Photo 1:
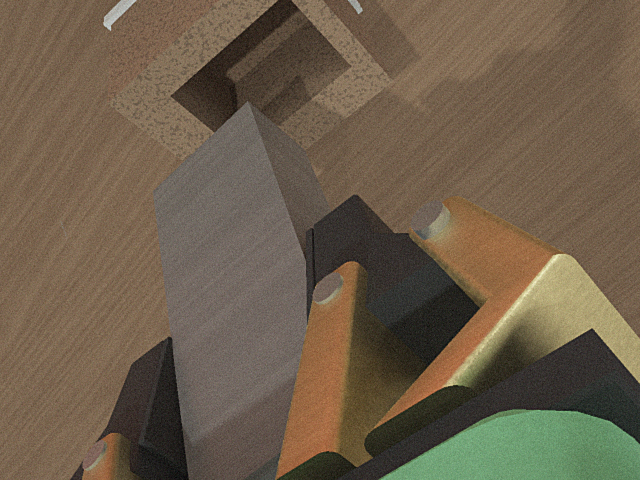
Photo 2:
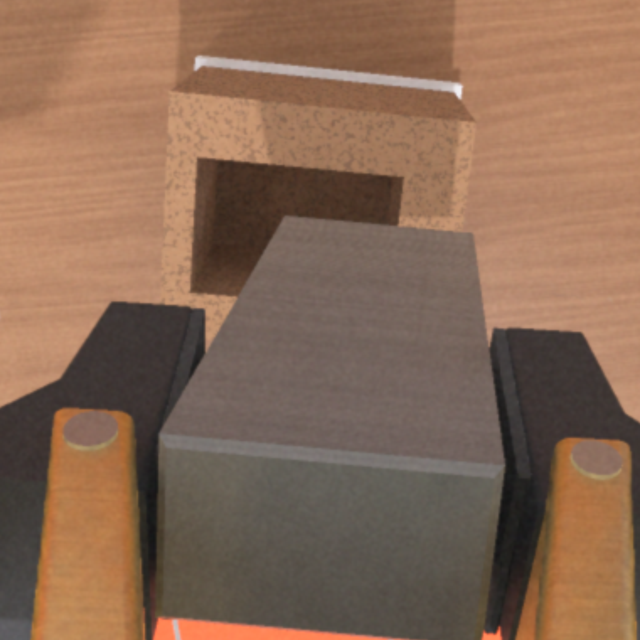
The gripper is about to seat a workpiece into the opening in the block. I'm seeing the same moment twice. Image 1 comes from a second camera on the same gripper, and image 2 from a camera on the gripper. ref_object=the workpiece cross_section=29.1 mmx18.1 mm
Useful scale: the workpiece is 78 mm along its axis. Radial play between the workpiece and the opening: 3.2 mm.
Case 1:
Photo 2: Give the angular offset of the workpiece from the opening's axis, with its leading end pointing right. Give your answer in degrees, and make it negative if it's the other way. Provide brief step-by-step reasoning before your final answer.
Leading end at (374,278)
50 mm back along its center line: (349,411)
If it were straight, that would be at (384,414)
The difference has a component of 34.6 px left
At about 8.96 px/mm, that's 34.6 / 8.96 = 3.9 mm
Its rear end leans asin(3.9 / 50) = 4° that way, so its leading end points right
Final answer: 4
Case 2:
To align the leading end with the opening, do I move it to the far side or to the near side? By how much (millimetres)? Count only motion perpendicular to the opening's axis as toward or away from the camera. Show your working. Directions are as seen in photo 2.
Photo 2: leading end at (374,278), opening at (295,235)
Photo 1: leading end at (228,168), opening at (261,81)
Let g be the gap along the axis, d the offset away from photo 2's camera, and s the offset to the right in photo 2
s ≈ 13.5 mm
In photo 2 it looks 4.2 mm out along the axis: 0.27 g + 0.95 d - 0.13 s = 4.2
In photo 1 it looks 16.3 mm out along the axis: 0.51 g - 0.74 d + 0.44 s = 16.3
Solving: g = 20.8 mm, d = 0.4 mm
Final answer: 0.4 mm to the near side
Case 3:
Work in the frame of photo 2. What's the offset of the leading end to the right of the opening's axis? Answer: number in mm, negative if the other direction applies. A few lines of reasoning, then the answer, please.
Leading end at (374,278), opening at (295,235)
Gap along the axis ≈ 20.8 mm
Pushed straight in, it lands at (372,242)
Its miss has a component of 76.9 px right
Scale that way ≈ 5.7 px/mm
Offset = 76.9 / 5.7 = 13.5 mm
Final answer: 13.5
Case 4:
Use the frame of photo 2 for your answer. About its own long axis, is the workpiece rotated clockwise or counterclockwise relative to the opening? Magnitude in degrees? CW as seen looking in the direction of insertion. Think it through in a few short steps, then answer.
Across its leading end, its midline runs from (287,270) to (461,286)
Matched to the opening, that would run from (288,268) to (461,288)
So it's rolled about 1° counterclockwise
Final answer: 1° counterclockwise
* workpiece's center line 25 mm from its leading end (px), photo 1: (248,239)
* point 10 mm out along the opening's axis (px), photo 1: (267,103)
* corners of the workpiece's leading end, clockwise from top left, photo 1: (158,188), (247,104), (298,148), (212,225)
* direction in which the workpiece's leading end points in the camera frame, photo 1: [-0.25, -0.63, 0.74]
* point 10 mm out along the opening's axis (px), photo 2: (292,251)
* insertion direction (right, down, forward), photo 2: [-0.05, -0.29, 0.95]
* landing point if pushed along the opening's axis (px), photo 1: (220,116)
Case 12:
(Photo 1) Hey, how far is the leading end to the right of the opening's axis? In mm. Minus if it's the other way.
-11.4
